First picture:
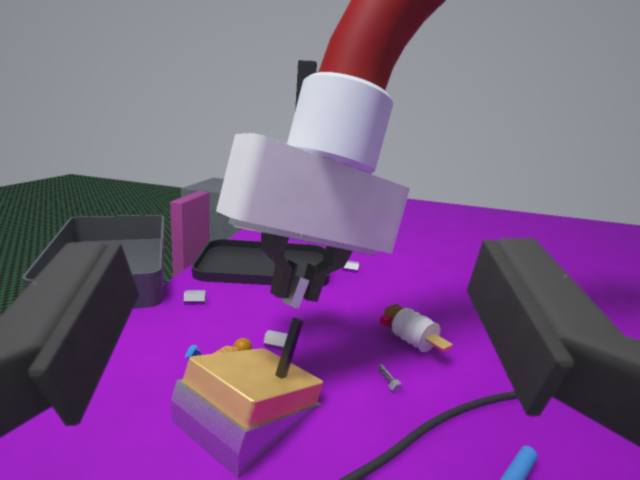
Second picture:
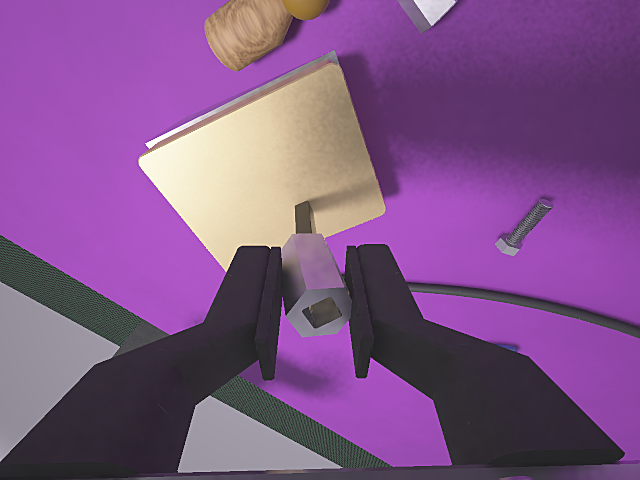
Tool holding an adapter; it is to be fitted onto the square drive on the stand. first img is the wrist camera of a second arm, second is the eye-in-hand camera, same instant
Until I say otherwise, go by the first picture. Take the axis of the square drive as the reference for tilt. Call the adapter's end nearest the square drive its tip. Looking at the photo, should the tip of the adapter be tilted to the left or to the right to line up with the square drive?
To the right.
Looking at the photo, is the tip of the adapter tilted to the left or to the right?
To the left.
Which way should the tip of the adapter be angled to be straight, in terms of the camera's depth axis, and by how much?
Away from the camera, 6°
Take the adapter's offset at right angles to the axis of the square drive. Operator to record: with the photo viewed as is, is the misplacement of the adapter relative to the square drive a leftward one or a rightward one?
Leftward
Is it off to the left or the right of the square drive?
left
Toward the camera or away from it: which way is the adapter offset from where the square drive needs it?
Away
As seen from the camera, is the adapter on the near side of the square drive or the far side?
far
